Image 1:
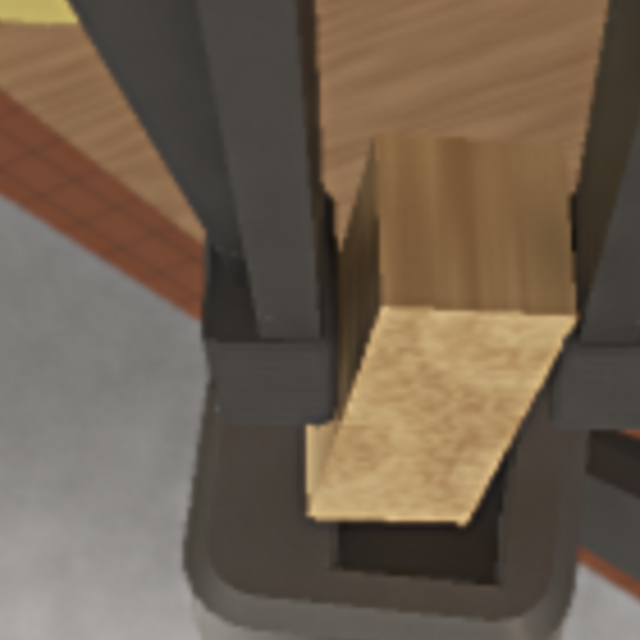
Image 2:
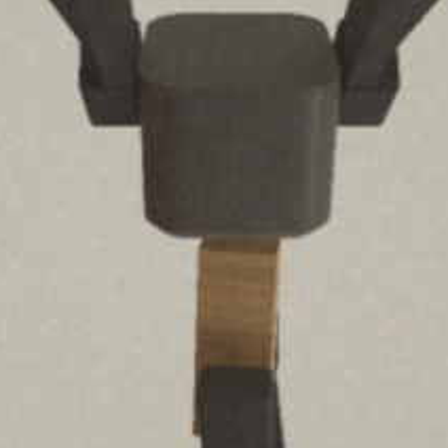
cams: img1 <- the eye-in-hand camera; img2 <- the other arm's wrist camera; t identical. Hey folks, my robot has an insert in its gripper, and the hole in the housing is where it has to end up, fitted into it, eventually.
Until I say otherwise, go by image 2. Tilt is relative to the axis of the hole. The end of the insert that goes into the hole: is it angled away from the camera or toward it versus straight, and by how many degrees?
Away from the camera, 8.9°
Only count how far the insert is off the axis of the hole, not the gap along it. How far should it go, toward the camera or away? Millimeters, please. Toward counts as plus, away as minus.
+3.6 mm
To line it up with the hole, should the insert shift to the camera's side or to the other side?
the camera's side
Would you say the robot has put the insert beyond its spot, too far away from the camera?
Yes
